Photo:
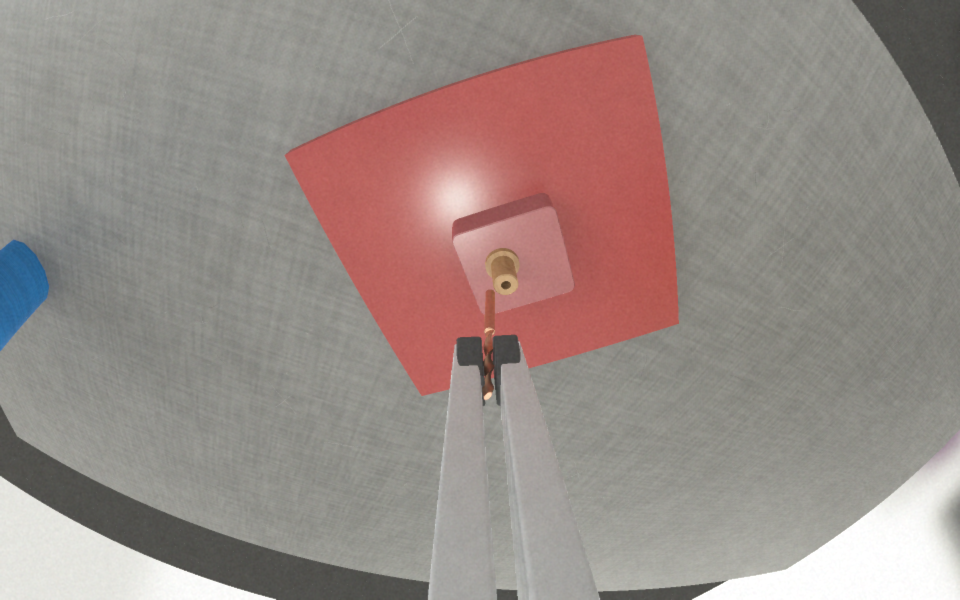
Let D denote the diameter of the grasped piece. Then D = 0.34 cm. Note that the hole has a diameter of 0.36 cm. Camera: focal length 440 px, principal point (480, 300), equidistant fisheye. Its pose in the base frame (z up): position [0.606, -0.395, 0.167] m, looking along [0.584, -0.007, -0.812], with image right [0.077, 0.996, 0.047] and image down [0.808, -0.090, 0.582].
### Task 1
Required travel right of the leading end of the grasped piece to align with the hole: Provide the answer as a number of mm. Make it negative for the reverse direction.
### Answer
5.9

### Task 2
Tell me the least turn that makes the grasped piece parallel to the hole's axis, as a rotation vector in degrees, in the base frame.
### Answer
[-4, 0, 0]

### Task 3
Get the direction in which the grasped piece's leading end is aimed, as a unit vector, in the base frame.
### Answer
[0.00, 0.08, -1.00]

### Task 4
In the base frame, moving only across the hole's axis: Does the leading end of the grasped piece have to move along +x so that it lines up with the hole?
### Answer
no

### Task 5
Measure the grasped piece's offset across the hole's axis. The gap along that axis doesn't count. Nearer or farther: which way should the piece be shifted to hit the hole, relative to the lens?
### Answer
Nearer

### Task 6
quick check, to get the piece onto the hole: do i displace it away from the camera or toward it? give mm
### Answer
toward the camera, 1.6 mm

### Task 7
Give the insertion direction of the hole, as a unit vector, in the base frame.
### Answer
[0.00, 0.00, -1.00]

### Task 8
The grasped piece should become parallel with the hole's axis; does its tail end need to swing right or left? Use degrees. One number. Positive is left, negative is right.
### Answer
-4

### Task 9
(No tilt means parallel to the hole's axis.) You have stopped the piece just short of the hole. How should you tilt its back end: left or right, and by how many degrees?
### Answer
Right, 4°

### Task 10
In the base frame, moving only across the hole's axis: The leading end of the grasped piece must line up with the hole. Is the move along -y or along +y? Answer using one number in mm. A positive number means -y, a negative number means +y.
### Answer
-5.8

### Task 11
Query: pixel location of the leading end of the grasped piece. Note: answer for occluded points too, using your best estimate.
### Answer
(490, 292)

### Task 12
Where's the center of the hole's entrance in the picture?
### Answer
(505, 285)

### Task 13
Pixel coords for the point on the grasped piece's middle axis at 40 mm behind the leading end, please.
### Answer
(488, 373)

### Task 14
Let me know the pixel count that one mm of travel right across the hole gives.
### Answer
2.8

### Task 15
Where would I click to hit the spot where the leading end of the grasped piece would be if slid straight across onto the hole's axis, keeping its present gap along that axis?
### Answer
(506, 286)

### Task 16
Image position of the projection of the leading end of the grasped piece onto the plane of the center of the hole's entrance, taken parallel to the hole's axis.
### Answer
(490, 291)
